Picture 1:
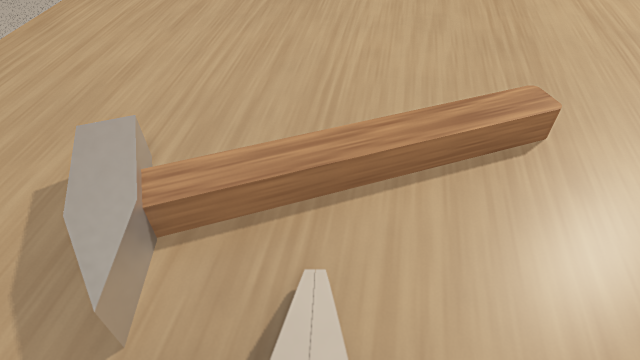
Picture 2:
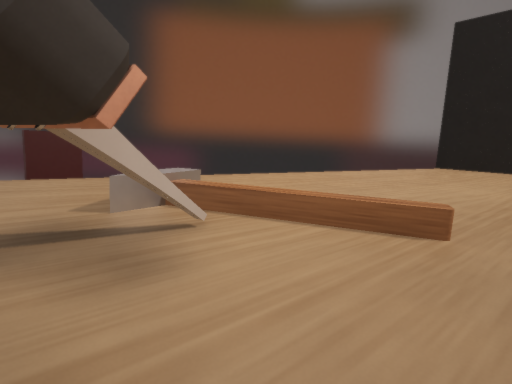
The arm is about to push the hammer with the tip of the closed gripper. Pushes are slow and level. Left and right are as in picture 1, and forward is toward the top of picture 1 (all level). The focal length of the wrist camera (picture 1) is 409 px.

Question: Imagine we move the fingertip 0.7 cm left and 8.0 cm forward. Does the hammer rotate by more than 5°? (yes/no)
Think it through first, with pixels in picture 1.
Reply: The push goes from (315, 274) to (304, 143).
In picture 1, it goes mostly up.
The center of mass is at (147, 193). Projected to the push's height, it's at (152, 204).
The push's line passes right of the center of mass.
Pushing up, right of the center of mass, turns it counterclockwise.
Answer: yes
